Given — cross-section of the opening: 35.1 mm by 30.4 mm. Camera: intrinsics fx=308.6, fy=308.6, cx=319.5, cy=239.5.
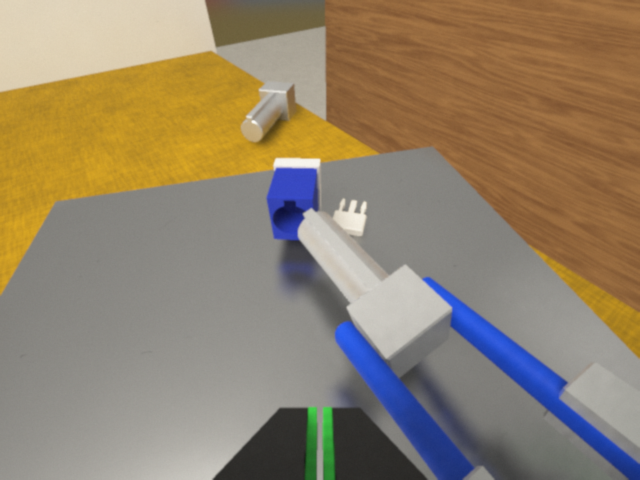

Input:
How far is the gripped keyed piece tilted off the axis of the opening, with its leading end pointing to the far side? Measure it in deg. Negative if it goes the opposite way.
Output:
+10
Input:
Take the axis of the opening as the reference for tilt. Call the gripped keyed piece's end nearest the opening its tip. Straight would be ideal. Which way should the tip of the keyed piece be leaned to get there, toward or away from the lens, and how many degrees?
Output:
Toward the lens, 10°
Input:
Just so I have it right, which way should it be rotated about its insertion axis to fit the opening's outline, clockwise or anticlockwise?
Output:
Clockwise
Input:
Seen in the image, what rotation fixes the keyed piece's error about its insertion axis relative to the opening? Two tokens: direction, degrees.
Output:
clockwise 16
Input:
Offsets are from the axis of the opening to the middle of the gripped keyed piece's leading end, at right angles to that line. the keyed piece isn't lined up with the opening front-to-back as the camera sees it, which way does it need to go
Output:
back, away from the camera
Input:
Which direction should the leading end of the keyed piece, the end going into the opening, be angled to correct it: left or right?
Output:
right
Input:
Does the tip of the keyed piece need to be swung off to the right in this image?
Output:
Yes.
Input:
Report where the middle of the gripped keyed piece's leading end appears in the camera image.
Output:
(314, 226)
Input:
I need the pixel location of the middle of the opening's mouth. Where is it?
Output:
(291, 220)
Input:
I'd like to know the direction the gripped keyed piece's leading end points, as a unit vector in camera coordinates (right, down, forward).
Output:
[-0.51, -0.58, 0.63]
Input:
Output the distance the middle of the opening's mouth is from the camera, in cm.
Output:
24.3 cm
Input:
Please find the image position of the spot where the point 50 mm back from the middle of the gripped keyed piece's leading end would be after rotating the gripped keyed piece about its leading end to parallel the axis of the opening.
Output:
(307, 280)
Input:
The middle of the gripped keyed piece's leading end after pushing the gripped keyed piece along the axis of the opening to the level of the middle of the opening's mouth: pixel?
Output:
(315, 220)
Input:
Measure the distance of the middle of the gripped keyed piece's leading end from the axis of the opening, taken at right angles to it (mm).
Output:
18 mm
